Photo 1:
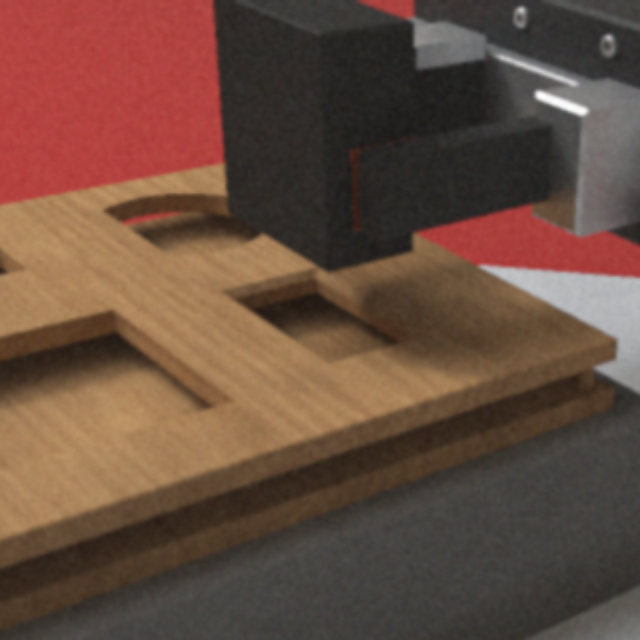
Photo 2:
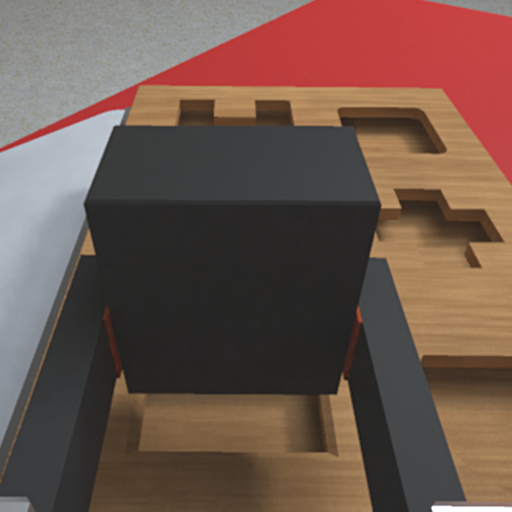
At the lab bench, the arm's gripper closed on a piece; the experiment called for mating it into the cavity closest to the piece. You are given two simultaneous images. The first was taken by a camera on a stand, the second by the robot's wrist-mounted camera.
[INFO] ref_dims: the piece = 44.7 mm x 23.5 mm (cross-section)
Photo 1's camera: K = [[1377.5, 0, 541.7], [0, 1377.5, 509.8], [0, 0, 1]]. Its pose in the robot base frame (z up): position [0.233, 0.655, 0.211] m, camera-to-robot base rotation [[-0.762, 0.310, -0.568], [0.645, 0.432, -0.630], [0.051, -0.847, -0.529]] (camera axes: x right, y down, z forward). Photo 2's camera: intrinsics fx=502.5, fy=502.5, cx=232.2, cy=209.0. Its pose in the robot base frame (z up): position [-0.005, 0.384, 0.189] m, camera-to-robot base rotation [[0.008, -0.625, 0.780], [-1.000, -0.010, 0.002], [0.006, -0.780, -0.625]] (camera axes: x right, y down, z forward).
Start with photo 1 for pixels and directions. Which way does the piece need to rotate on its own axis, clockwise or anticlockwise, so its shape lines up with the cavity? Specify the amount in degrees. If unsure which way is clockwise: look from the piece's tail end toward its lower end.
0°
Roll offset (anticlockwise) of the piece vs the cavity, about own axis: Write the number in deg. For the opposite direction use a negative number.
0
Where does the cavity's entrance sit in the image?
(323, 311)
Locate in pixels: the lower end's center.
(318, 233)
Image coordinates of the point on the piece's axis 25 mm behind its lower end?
(314, 129)
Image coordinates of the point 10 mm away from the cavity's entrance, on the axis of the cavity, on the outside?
(321, 273)
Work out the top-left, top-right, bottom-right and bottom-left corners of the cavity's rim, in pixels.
(230, 291), (315, 270), (419, 332), (331, 358)
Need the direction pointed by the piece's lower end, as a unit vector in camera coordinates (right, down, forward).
[-0.05, 0.84, 0.53]
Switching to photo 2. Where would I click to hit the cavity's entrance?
(232, 399)
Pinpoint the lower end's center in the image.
(232, 349)
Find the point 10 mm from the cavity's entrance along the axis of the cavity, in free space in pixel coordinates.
(232, 376)
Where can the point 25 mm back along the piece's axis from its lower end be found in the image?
(232, 274)
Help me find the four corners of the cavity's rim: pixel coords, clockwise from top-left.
(148, 356), (316, 358), (329, 448), (134, 446)
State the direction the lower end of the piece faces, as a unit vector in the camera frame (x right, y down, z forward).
[0.00, 0.78, 0.62]
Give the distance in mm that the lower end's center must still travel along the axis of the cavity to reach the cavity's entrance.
20 mm
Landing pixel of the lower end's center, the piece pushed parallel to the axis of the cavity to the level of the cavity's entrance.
(232, 397)
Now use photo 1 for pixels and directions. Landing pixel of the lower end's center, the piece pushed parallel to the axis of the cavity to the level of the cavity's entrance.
(321, 312)
